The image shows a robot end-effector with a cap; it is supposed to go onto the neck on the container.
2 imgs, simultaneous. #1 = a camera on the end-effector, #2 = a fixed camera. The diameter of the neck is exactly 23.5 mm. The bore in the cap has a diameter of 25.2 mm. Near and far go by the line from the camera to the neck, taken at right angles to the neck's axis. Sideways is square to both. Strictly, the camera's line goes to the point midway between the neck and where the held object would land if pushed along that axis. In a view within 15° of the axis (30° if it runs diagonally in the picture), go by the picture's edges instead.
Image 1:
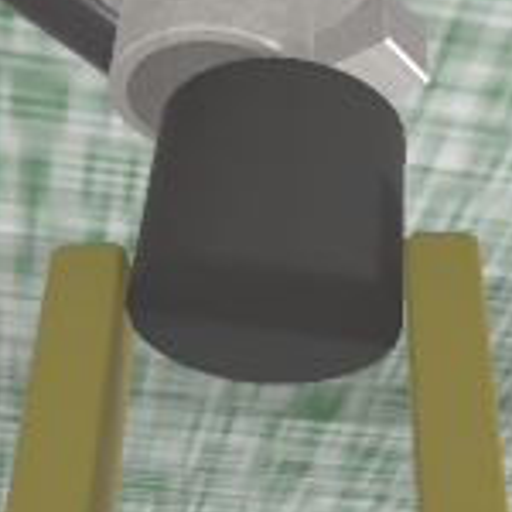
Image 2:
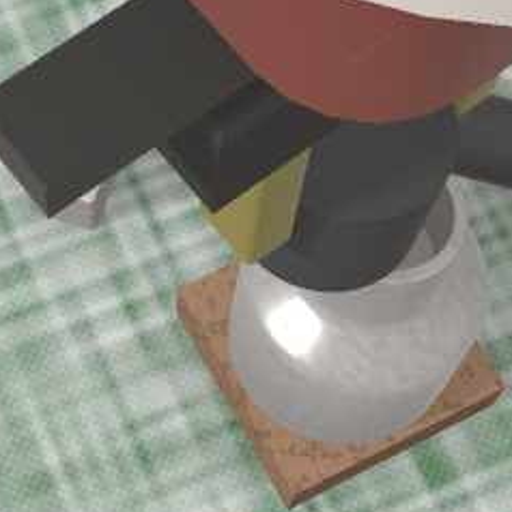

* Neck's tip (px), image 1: (210, 97)
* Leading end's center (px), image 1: (282, 136)
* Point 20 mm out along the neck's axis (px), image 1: (195, 247)
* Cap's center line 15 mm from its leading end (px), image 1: (271, 245)
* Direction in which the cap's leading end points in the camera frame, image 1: [0.05, -0.72, 0.70]
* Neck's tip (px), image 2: (391, 211)
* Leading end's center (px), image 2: (324, 205)
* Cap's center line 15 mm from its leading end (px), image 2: (342, 157)
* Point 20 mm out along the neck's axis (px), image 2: (417, 149)
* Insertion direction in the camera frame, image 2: [-0.02, 0.35, 0.94]
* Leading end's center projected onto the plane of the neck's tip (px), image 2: (324, 208)
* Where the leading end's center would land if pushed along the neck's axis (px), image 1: (283, 131)
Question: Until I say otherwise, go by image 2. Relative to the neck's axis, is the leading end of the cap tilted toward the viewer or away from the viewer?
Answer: Toward
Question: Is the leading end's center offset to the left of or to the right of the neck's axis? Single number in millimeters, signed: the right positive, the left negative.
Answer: -9.8
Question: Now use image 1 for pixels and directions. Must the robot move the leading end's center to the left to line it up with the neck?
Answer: Yes
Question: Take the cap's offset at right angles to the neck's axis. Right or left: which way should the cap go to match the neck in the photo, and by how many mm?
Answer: Left, 8.7 mm
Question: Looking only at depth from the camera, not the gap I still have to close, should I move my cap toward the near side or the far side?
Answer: Toward the near side.
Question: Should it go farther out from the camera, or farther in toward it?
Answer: Farther in toward the camera, 5.4 mm.
